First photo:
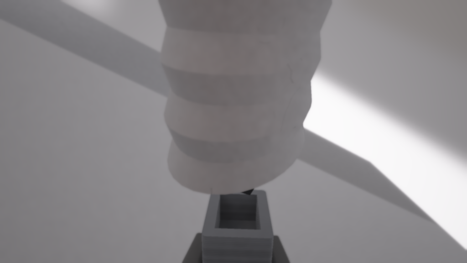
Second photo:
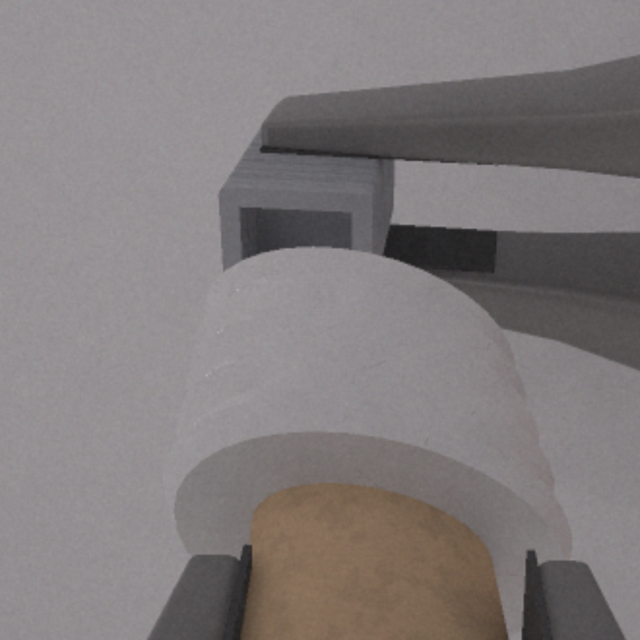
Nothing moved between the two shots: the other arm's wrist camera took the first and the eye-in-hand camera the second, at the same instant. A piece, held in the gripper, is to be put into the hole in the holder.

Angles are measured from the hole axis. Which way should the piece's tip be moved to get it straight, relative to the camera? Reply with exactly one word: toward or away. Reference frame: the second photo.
toward
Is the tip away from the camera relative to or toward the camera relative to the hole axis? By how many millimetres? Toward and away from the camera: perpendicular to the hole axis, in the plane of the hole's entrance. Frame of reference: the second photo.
Toward, 3.8 mm
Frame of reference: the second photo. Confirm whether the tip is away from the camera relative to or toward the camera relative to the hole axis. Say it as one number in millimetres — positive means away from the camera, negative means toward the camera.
-3.8
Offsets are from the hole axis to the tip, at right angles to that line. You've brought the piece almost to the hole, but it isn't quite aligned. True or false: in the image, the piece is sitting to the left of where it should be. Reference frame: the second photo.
False
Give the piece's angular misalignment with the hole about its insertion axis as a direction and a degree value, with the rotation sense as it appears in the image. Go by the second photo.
clockwise 20 deg
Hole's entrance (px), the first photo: (238, 209)
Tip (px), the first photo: (240, 173)
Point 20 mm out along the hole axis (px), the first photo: (239, 142)
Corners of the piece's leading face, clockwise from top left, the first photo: (233, 156), (266, 164), (249, 195), (211, 183)
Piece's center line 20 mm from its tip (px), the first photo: (248, 82)
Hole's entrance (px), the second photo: (296, 246)
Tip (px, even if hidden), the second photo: (359, 306)
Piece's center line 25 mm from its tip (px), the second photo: (366, 417)
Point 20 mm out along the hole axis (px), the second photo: (266, 316)
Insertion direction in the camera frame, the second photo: [0.11, -0.36, 0.93]
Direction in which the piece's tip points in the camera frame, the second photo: [-0.04, -0.32, 0.95]
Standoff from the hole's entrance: 16.9 mm
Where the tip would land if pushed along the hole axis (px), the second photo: (374, 247)
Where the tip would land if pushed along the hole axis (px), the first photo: (238, 238)
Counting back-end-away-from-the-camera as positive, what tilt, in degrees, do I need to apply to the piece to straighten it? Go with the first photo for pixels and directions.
9 degrees
